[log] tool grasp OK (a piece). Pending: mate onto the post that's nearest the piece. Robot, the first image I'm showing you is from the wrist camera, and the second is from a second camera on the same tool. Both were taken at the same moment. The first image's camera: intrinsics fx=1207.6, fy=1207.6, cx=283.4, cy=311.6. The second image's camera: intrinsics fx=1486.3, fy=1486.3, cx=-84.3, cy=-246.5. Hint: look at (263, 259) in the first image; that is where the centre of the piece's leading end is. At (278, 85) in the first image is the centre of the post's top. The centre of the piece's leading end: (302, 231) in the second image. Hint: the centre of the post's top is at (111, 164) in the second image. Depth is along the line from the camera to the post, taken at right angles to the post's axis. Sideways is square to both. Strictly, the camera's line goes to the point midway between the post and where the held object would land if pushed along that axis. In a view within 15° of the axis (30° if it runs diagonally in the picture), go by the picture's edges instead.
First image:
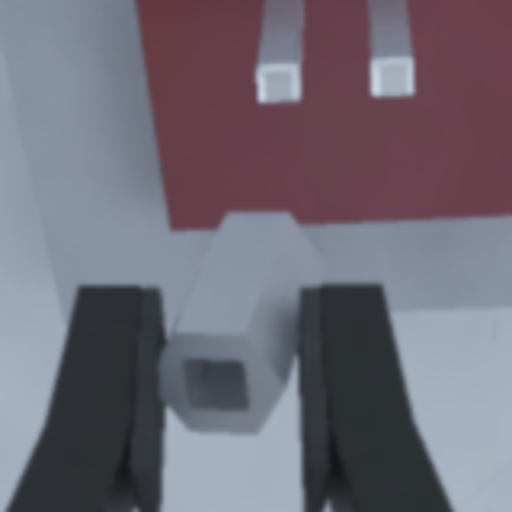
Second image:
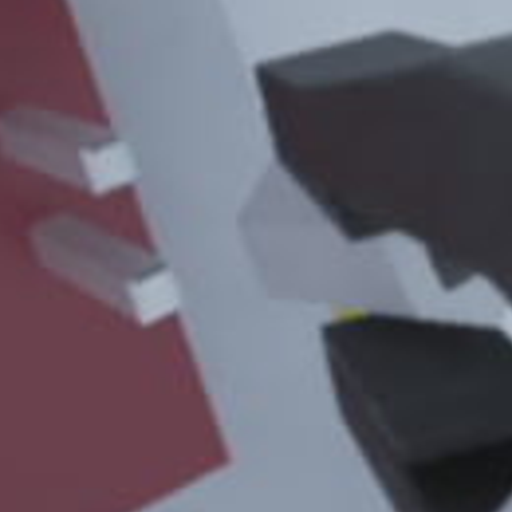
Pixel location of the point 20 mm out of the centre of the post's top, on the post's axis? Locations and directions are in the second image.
(177, 187)

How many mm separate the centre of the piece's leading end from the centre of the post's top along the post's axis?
49.2 mm

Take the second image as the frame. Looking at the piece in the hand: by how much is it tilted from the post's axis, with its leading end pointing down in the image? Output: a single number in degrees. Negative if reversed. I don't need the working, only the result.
8

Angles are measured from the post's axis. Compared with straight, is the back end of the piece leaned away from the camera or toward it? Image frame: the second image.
Toward the camera

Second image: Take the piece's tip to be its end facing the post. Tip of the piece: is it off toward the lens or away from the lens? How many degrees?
Away from the lens, 3°

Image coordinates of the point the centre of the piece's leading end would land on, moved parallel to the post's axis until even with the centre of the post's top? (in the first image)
(278, 86)

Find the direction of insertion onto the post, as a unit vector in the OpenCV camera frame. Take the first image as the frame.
[0.03, -0.59, 0.81]

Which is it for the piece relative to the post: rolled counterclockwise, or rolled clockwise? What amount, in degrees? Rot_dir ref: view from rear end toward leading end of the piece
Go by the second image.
1° counterclockwise

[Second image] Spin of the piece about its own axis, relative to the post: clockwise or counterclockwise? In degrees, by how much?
1° counterclockwise

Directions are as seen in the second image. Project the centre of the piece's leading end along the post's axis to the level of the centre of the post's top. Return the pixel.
(111, 164)

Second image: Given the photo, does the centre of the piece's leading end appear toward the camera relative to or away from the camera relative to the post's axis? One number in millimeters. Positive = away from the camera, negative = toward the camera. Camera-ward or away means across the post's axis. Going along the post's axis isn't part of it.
-0.1

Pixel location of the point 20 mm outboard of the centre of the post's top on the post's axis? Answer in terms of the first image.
(273, 146)

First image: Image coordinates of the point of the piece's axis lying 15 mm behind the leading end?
(238, 326)

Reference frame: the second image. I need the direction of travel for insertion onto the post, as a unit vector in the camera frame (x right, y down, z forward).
[-0.27, 0.13, 0.96]

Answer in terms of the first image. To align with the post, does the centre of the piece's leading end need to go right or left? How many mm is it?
0.0 mm
